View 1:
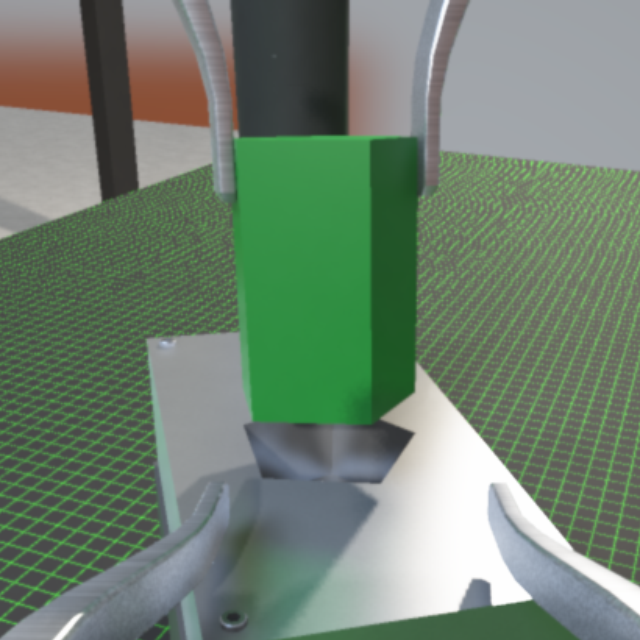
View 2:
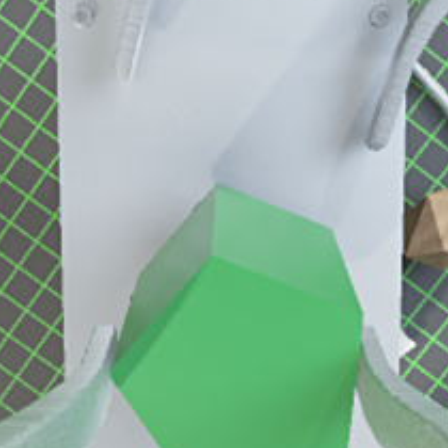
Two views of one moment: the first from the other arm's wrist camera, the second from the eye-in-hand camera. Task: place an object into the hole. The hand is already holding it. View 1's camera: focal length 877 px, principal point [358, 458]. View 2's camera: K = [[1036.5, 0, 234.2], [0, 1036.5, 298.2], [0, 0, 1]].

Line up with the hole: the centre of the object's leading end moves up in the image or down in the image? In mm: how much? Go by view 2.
5.6 mm down

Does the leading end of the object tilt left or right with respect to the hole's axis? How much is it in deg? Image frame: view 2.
0 degrees

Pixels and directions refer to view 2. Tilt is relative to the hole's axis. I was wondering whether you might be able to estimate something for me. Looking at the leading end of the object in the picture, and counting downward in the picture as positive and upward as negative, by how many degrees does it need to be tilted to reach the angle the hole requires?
+9°

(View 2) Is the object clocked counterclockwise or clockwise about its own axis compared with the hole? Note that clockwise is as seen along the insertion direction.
clockwise

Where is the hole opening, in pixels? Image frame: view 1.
[327, 442]

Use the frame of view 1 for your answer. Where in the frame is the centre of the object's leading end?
[323, 398]

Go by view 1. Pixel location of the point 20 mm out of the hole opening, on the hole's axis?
[328, 361]

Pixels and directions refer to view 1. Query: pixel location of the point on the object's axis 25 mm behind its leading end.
[320, 281]

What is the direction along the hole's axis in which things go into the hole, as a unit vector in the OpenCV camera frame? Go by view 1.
[-0.03, 0.87, 0.49]

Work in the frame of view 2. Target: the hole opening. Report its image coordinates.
[230, 298]

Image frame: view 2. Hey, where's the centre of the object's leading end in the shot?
[242, 281]

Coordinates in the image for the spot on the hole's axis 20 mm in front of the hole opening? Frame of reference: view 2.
[230, 314]

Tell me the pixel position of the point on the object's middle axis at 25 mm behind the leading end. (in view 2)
[243, 322]

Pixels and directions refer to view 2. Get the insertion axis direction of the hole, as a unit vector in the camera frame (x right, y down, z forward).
[0.00, -0.16, 0.99]

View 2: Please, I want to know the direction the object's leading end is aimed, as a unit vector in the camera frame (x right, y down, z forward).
[0.00, -0.30, 0.95]

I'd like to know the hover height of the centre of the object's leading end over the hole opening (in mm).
13.9

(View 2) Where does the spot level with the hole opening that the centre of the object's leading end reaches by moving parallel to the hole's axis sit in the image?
[241, 272]

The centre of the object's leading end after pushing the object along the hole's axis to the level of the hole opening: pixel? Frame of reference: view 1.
[323, 454]

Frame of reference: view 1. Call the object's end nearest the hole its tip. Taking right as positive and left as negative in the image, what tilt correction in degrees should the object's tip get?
-2°

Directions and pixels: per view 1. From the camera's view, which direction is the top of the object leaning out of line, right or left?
Left
